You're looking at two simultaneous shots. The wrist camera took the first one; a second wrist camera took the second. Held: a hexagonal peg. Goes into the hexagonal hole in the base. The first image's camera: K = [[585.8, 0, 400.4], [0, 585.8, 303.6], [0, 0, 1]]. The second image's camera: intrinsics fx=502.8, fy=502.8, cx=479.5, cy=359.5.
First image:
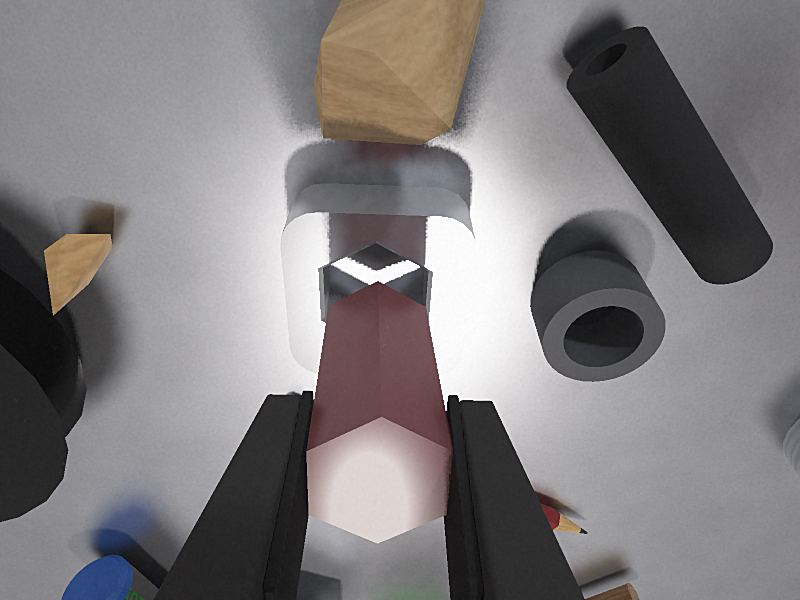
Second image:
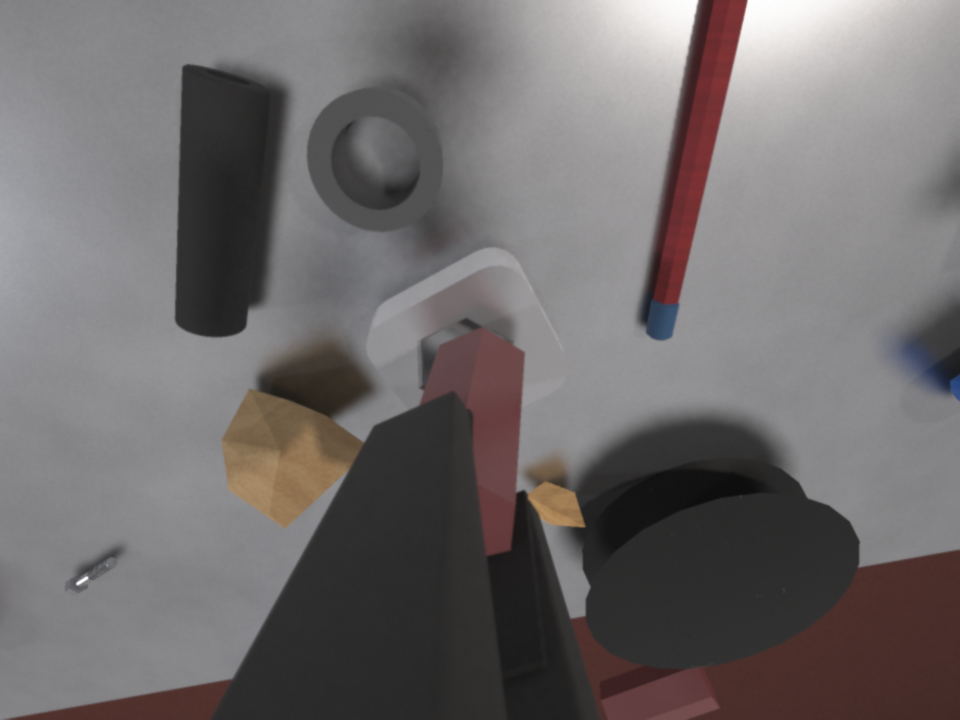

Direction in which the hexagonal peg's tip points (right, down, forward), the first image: [-0.05, -0.44, 0.90]
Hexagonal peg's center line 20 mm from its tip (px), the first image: x=377, y=378
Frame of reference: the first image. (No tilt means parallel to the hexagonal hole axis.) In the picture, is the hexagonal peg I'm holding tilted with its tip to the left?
Yes
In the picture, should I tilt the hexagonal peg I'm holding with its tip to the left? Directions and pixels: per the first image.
No
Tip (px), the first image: x=376, y=331
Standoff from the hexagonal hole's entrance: 7.0 mm
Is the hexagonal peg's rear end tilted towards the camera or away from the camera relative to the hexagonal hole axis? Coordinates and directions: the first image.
Towards
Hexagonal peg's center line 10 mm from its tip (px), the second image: x=476, y=391
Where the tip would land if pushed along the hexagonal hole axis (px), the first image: x=377, y=313
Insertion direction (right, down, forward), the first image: [0.00, -0.59, 0.81]
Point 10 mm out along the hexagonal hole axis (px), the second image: x=466, y=384
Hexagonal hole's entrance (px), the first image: x=375, y=296
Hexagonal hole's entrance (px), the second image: x=465, y=364
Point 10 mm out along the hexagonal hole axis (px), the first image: x=373, y=322
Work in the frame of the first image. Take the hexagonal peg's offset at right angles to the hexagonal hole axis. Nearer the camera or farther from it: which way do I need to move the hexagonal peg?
Nearer the camera.
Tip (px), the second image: x=481, y=368
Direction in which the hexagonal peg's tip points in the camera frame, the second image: [0.11, -0.55, 0.83]
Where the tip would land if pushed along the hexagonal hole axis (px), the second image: x=479, y=355
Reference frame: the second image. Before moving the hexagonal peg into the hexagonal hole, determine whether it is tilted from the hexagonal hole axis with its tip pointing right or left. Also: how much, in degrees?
10.3° right
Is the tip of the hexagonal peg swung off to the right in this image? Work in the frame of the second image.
Yes.
